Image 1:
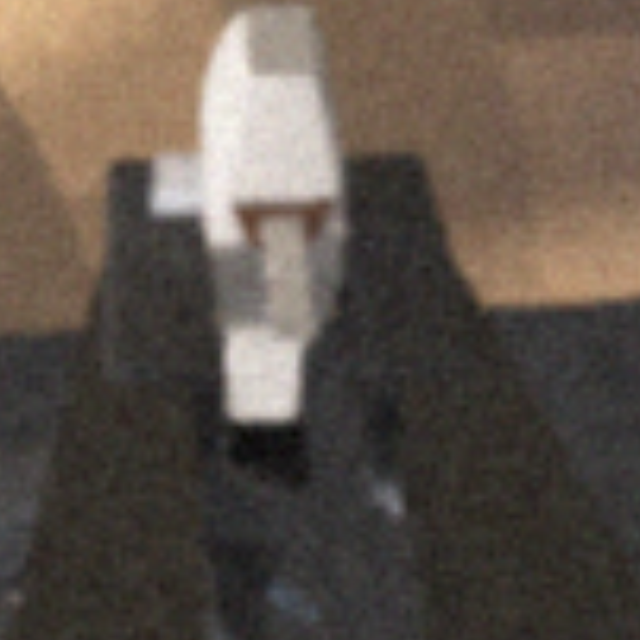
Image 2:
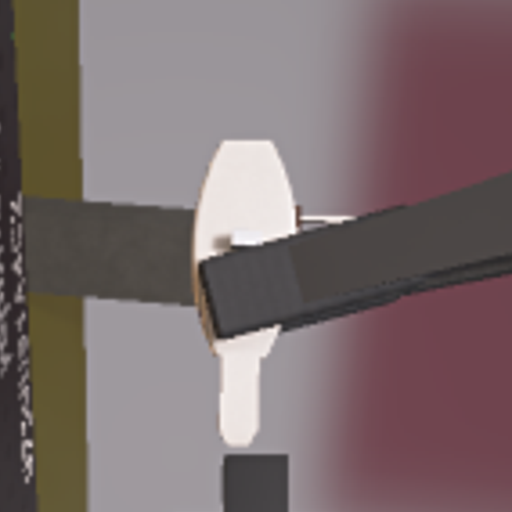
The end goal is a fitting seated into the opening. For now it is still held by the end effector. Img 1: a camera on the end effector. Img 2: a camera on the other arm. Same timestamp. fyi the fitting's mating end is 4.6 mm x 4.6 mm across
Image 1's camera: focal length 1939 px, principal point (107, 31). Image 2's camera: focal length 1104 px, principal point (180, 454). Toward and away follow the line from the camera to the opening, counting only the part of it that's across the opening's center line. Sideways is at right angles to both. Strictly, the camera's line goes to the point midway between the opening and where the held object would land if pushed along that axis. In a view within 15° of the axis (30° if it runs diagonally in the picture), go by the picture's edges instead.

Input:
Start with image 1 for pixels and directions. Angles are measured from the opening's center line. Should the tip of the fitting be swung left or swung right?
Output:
It should be swung left.

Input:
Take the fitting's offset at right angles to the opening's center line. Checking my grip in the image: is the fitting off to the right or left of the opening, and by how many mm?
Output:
Left, 0.9 mm

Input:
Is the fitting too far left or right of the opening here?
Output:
left

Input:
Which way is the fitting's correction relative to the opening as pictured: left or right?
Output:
Right

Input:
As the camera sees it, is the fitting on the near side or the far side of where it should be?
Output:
the far side

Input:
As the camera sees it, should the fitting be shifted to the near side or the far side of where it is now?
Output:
the near side

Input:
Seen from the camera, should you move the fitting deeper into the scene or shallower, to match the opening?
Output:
Shallower

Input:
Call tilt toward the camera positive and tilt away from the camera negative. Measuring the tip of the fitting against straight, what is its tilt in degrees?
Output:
-6°
